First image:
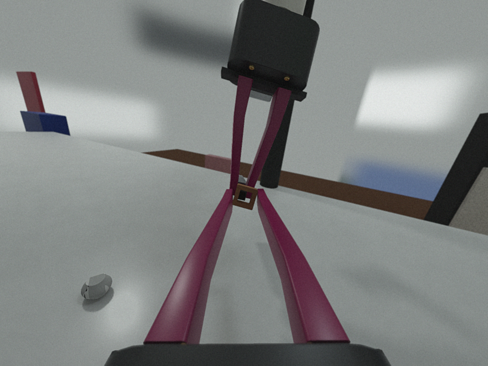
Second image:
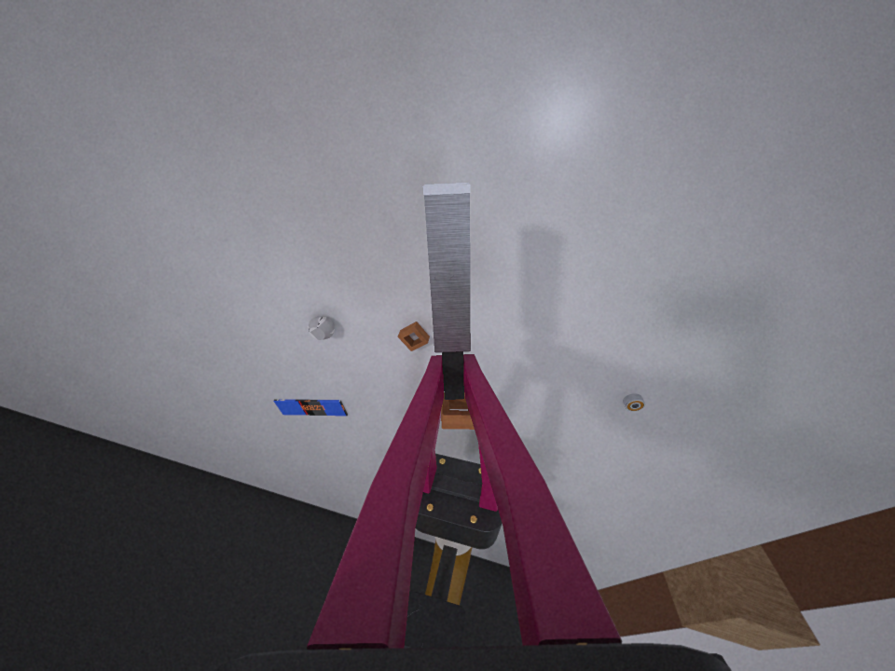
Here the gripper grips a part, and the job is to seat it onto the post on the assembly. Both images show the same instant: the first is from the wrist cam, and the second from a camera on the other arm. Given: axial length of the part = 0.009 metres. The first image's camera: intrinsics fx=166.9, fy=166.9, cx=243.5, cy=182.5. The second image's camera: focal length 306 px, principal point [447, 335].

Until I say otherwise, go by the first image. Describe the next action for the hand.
Tilt the part's rear end 5.7° right and 2.5° down in the image, pivoting on its leading end. Twist it 2.8° counterclockwise, as seen from its rear end. Move the part 3 mm left and 1 mm down in the image. Then guide it straight on.
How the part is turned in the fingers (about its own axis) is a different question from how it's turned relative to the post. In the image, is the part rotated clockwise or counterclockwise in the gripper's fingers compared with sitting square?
clockwise
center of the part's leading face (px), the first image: [244, 195]
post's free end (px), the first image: [241, 195]
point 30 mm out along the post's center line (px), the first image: [244, 204]
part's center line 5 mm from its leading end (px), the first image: [244, 196]
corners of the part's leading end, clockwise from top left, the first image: [237, 183], [257, 188], [251, 207], [232, 202]
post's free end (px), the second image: [454, 395]
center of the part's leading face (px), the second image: [460, 403]
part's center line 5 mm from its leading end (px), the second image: [459, 410]
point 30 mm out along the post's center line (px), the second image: [455, 436]
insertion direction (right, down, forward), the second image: [-0.04, -0.89, -0.45]
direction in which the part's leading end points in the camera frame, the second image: [0.07, -0.90, -0.44]
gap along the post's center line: 4 mm
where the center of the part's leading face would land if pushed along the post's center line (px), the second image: [459, 396]
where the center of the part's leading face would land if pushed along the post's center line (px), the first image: [244, 194]
